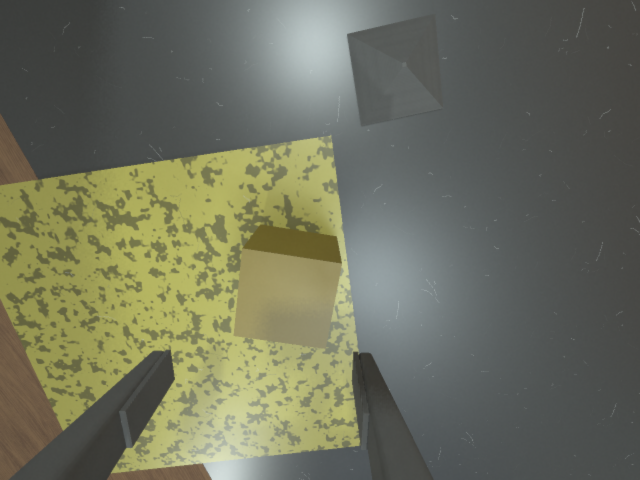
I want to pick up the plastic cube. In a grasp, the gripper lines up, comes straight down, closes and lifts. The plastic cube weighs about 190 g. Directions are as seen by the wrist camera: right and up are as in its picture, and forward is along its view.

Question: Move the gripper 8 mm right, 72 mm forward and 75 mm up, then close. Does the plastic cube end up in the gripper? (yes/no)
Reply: no

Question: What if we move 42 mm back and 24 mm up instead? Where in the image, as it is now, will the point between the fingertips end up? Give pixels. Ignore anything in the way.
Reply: [240, 344]

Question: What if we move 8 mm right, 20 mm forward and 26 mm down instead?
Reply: [284, 399]
